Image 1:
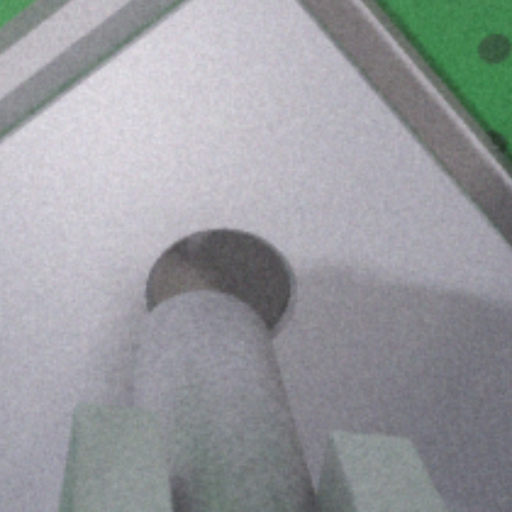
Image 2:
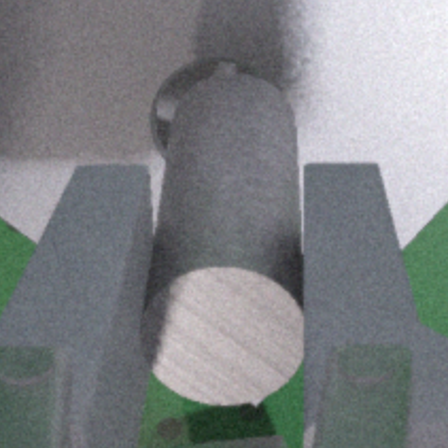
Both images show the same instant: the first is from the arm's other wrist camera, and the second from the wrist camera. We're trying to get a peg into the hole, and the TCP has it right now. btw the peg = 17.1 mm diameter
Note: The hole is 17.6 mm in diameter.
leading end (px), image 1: (202, 355)
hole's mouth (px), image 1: (221, 294)
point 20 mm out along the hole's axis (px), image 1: (232, 395)
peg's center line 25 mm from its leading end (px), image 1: (224, 475)
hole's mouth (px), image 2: (216, 121)
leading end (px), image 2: (234, 130)
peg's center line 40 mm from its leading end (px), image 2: (225, 299)
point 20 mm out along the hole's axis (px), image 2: (213, 170)
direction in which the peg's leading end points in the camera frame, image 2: [0.00, -0.41, 0.91]
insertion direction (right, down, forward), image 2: [-0.01, -0.28, 0.96]
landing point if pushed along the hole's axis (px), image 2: (234, 107)
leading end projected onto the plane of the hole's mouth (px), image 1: (197, 305)
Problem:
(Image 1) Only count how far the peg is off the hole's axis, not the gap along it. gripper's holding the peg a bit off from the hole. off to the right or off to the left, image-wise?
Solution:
to the left
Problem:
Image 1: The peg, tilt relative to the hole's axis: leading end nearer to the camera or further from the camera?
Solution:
further
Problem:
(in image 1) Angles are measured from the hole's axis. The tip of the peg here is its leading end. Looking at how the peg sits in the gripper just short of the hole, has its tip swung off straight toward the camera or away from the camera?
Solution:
Its tip has swung 7.7° away from the camera.
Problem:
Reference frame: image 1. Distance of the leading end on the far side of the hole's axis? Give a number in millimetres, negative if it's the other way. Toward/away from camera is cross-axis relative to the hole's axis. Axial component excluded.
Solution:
+1.4
